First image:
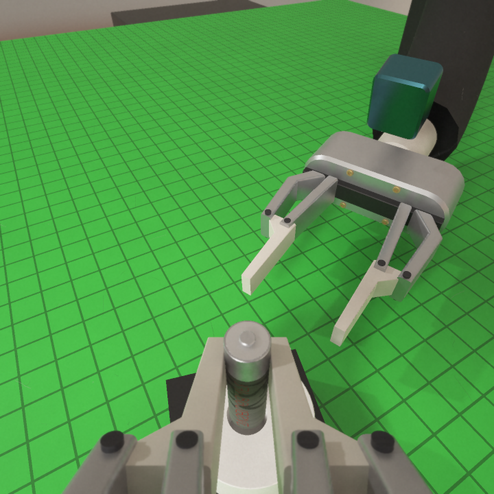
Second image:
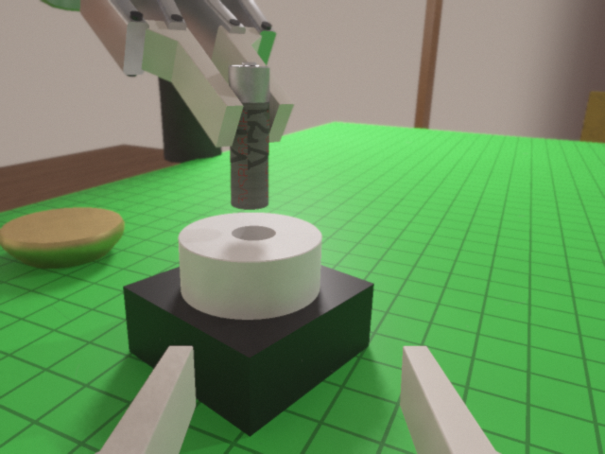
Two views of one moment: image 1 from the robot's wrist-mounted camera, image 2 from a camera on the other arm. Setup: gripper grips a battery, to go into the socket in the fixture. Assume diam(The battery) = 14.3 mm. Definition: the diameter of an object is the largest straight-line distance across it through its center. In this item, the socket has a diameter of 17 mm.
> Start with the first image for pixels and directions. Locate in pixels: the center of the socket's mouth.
(247,413)
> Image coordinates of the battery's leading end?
(247,410)
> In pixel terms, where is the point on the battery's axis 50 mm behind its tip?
(247,339)
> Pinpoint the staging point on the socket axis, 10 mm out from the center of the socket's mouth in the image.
(247,403)
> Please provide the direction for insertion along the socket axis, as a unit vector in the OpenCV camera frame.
[0.00, 0.73, 0.68]
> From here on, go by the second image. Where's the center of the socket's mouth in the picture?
(253,232)
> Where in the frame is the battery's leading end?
(249,205)
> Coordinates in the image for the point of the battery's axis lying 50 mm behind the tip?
(249,65)
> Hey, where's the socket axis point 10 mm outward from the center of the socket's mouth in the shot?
(253,207)
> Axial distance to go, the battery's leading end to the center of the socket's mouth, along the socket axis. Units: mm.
10.3 mm
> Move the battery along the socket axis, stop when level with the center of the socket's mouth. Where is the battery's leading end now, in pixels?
(249,230)
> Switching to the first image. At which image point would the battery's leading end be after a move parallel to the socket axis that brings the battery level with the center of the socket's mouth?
(247,420)
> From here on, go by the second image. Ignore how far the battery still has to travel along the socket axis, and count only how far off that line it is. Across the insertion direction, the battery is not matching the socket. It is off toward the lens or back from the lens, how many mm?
Back from the lens, 2.4 mm.
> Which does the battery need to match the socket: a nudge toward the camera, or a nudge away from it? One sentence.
It needs a nudge toward the camera.
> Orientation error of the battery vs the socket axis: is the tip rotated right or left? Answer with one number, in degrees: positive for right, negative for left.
0
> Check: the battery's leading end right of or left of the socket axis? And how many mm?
Left, 1.5 mm
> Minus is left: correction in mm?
1.5 mm
